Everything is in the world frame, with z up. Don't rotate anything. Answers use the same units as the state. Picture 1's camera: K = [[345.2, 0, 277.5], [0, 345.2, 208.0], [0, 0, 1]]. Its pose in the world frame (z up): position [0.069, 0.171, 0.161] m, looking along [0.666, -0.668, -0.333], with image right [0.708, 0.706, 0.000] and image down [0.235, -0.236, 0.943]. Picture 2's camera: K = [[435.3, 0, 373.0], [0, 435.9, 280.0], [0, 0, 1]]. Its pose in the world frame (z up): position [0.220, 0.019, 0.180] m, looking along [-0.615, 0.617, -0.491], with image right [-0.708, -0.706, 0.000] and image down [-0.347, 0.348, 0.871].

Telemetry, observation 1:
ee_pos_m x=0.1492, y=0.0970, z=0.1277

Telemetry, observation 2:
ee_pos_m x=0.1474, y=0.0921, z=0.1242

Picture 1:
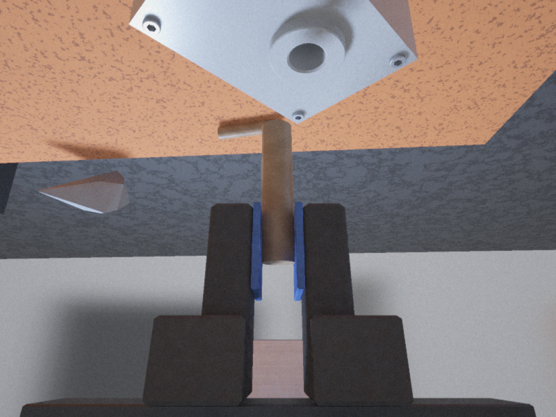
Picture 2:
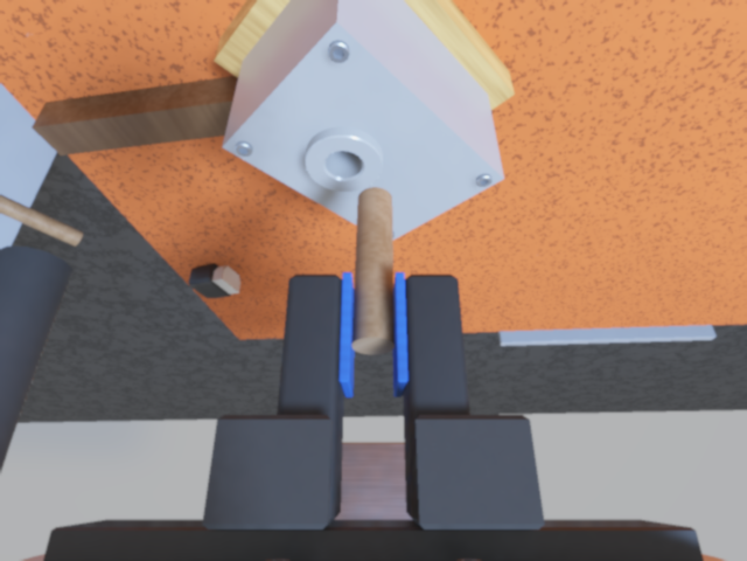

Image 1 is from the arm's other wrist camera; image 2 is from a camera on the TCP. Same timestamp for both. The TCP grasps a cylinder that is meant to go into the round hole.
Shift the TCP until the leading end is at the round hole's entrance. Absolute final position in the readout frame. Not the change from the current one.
x=0.1487, y=0.1063, z=0.1016
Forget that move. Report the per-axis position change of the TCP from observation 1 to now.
x=-0.0018, y=-0.0049, z=-0.0035
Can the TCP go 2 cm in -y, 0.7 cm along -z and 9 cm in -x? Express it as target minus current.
x=-0.0900, y=-0.0200, z=-0.0070
